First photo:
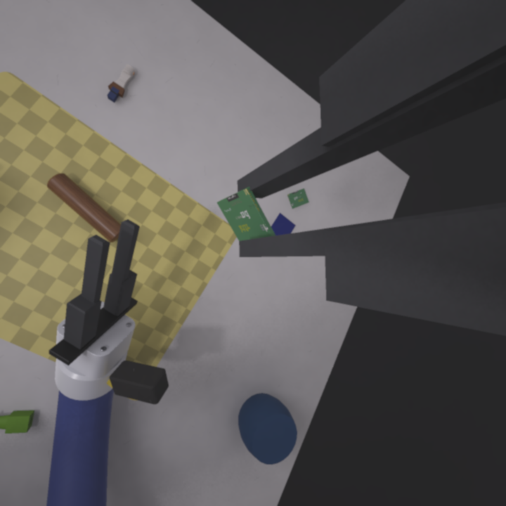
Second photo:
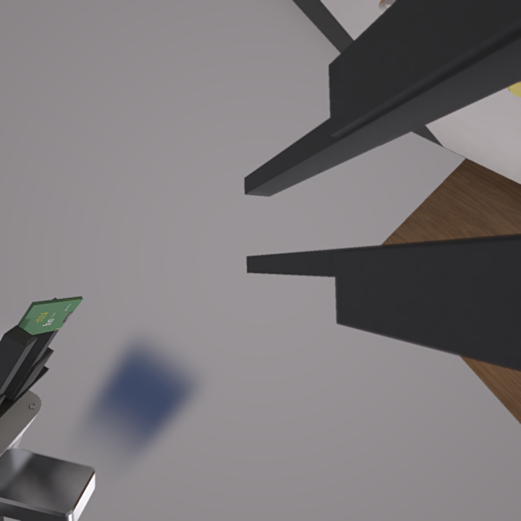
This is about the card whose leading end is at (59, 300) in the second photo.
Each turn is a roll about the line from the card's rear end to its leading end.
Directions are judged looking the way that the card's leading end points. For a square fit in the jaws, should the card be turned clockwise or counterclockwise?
clockwise
